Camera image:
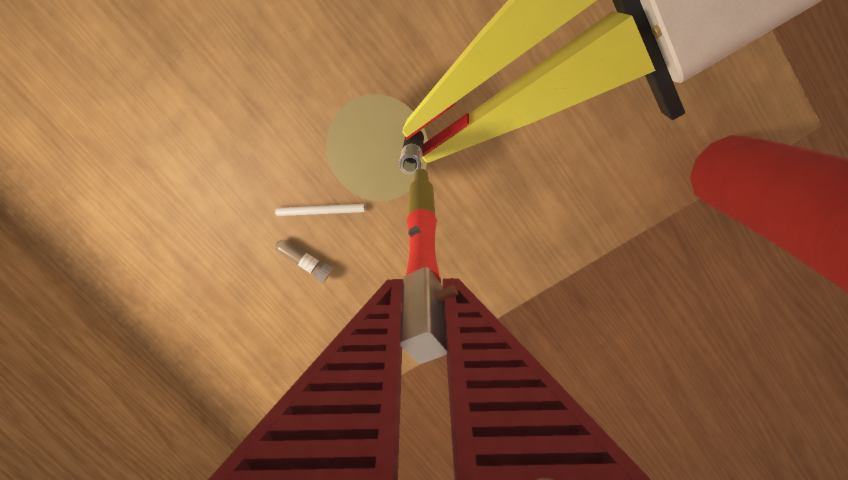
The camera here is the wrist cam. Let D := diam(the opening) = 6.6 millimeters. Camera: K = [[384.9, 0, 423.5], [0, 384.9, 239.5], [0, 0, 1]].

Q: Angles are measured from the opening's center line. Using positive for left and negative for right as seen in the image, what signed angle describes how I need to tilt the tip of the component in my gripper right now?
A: -3.0°
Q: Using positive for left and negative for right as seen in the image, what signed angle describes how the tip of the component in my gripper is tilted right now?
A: 3.0°
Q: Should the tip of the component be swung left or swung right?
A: It should be swung right.
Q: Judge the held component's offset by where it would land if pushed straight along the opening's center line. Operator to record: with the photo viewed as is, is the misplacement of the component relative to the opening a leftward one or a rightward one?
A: Rightward
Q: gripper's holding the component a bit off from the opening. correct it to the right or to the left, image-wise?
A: to the left
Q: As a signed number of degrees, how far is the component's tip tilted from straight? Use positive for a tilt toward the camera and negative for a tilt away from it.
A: +4.5°
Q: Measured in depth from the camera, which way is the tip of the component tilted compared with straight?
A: Toward the camera
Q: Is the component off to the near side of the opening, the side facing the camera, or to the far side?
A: far
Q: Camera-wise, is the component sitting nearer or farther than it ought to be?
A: farther
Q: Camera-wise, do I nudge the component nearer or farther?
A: nearer
